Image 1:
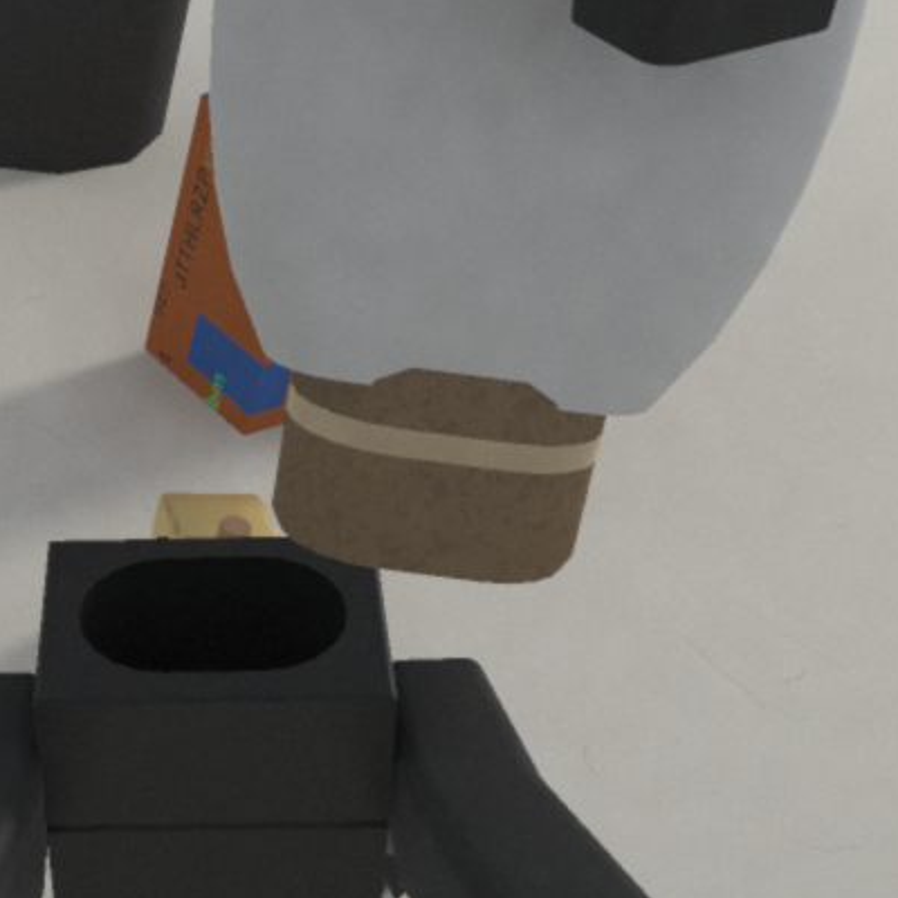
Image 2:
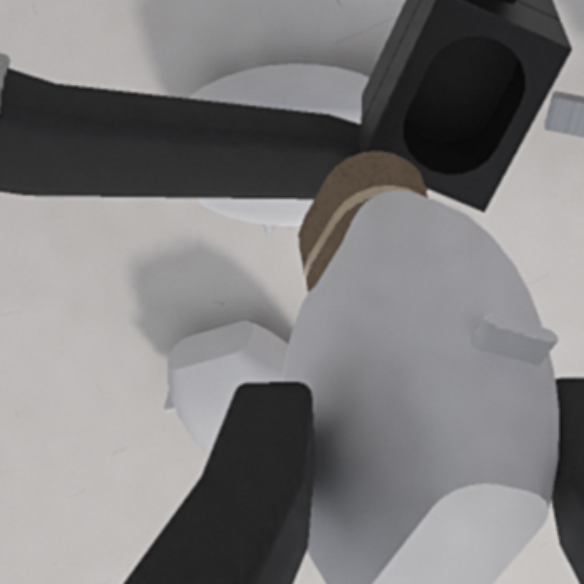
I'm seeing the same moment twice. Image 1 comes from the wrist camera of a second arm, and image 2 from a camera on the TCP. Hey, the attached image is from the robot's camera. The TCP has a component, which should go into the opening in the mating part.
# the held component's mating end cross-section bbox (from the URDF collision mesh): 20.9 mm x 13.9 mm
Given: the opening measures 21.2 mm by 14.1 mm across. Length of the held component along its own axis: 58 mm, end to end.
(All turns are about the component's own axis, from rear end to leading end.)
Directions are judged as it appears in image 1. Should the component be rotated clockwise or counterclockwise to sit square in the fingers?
Counterclockwise
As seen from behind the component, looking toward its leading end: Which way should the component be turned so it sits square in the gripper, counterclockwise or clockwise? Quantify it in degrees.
Counterclockwise, 29°
